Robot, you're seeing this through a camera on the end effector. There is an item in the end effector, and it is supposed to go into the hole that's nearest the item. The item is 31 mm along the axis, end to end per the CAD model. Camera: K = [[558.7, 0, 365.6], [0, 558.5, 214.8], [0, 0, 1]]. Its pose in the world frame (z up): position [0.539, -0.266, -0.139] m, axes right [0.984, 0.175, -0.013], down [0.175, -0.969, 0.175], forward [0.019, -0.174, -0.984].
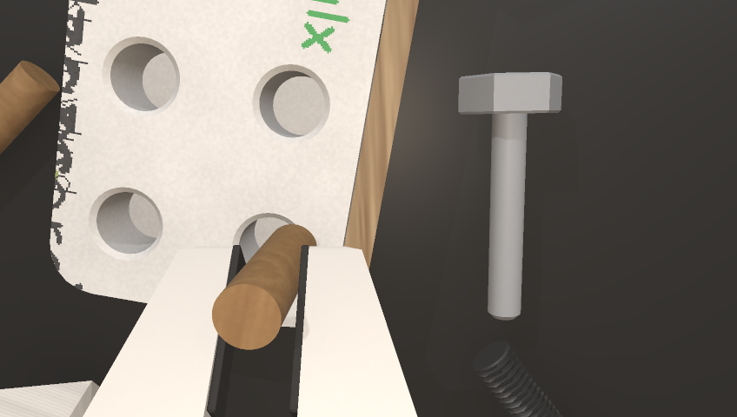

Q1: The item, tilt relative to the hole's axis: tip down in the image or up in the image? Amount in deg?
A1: 3° up

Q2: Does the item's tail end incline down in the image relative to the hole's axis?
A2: Yes
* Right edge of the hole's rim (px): [300, 249]

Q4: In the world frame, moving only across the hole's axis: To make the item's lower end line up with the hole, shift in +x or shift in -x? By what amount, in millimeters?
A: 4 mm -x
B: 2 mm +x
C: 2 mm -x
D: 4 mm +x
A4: A

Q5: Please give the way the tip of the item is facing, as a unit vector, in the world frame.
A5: [0.04, 0.06, -1.00]
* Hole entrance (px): [269, 249]

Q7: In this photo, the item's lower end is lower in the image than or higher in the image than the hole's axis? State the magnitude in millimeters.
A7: 0 mm

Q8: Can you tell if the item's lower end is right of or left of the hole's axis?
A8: Right

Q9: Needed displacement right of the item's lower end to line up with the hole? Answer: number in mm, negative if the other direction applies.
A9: -4
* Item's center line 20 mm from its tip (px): [267, 286]
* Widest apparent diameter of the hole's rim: 64 px
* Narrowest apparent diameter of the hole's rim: 61 px
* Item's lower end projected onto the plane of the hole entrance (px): [293, 247]
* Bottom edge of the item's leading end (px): [293, 271]
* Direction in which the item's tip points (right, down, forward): [0.06, -0.23, 0.97]

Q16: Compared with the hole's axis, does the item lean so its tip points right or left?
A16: Right

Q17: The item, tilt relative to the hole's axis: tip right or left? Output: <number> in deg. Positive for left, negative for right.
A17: -3
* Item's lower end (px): [292, 247]

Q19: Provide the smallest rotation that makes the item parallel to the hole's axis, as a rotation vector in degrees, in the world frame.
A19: [-3, 2, 0]
